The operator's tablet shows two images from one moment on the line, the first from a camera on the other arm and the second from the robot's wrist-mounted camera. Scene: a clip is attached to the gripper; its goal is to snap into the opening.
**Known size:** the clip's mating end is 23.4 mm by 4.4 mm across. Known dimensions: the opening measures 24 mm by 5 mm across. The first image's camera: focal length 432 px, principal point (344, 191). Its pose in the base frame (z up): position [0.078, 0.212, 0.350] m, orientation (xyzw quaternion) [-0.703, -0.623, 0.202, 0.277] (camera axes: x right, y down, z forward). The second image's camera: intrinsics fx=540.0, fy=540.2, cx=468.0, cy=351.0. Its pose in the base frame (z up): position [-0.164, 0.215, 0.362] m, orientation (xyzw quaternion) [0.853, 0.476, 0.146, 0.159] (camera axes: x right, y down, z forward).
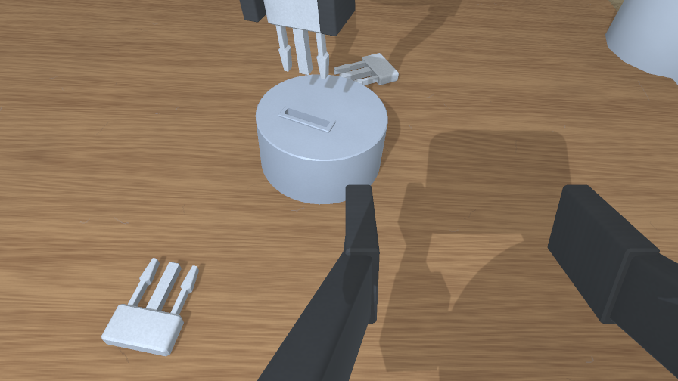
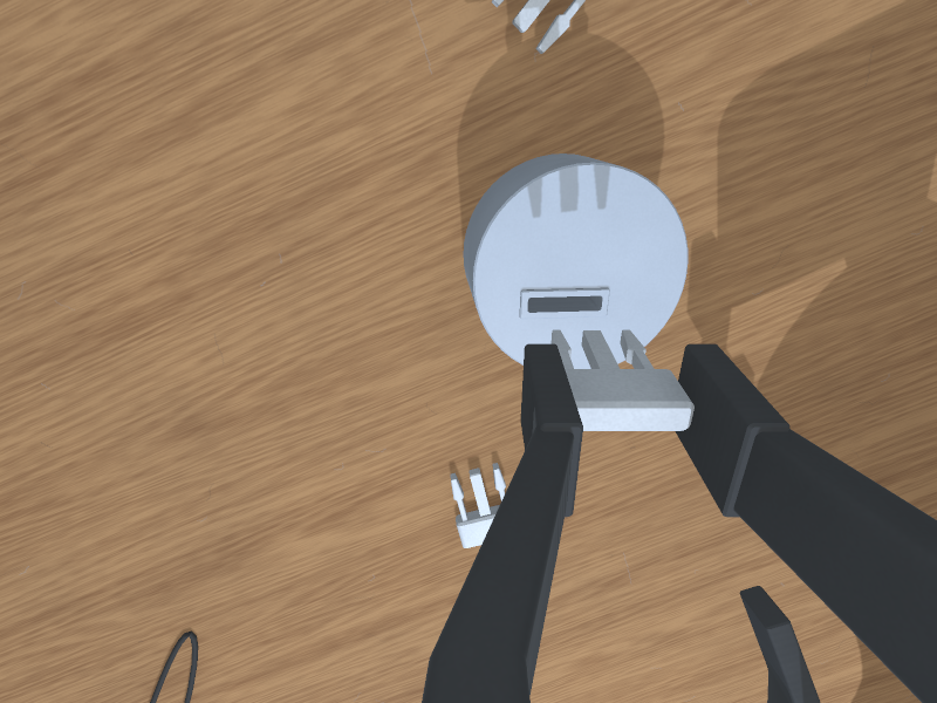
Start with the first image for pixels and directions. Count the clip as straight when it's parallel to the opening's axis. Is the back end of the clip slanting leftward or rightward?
It slants leftward.
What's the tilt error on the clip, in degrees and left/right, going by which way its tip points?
7° right
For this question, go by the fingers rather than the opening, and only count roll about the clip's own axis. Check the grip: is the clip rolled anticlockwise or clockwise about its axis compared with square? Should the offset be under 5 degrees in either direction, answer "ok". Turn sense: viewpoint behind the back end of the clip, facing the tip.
ok
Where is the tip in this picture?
(306, 72)
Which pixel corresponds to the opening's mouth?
(306, 117)
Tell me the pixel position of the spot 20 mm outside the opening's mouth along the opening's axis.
(306, 84)
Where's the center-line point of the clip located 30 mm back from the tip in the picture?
(297, 9)
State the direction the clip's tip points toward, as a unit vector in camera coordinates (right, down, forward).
[0.05, 0.63, 0.78]
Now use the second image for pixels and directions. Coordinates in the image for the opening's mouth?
(565, 304)
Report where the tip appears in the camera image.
(590, 337)
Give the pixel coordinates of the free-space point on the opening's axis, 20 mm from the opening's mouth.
(583, 327)
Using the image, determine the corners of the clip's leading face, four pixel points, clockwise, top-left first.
(552, 329), (630, 329), (628, 344), (551, 344)
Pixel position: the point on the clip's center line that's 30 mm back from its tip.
(617, 396)
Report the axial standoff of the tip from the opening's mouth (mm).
26.9 mm
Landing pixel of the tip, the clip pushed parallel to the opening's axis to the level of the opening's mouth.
(564, 304)
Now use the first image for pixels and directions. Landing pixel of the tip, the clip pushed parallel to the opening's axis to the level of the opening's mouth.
(306, 117)
